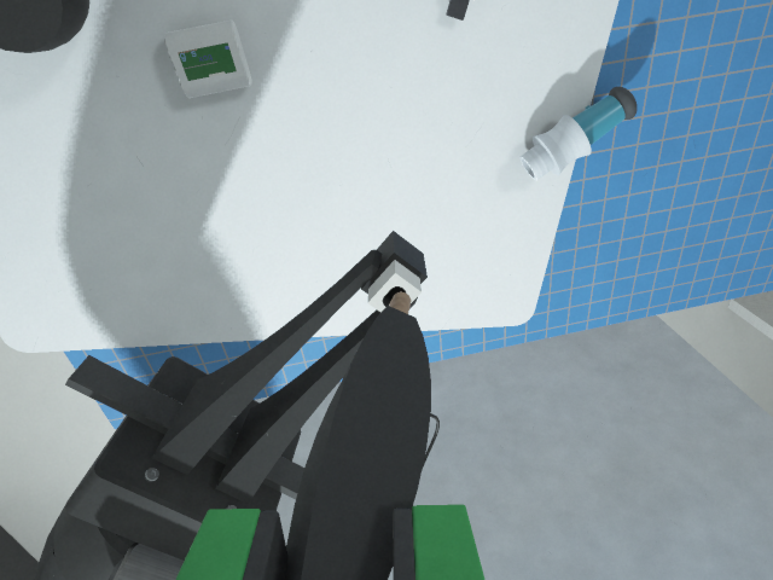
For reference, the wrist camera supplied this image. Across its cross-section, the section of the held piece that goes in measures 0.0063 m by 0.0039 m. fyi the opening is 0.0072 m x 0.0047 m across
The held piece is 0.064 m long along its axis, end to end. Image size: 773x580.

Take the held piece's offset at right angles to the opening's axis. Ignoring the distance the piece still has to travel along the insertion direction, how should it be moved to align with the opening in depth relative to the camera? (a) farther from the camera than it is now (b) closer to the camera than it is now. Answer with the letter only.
a
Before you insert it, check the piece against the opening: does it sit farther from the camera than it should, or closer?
Closer
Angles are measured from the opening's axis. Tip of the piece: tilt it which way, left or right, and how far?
10° to the left
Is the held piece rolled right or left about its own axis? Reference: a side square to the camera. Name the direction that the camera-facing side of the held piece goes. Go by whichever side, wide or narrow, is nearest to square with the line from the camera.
Right
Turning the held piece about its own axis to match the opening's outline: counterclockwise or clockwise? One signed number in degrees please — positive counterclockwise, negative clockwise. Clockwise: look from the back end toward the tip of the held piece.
-16
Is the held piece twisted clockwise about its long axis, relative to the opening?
No
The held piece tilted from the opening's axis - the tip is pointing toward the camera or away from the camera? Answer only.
Toward
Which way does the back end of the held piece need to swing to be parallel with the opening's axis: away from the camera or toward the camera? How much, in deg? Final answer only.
Toward, 6°
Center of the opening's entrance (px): x=394, y=297
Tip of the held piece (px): x=399, y=303
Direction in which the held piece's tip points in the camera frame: [0.16, -0.56, 0.81]
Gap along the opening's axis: 20.5 mm
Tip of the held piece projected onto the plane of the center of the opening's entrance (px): x=397, y=261
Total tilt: 11°
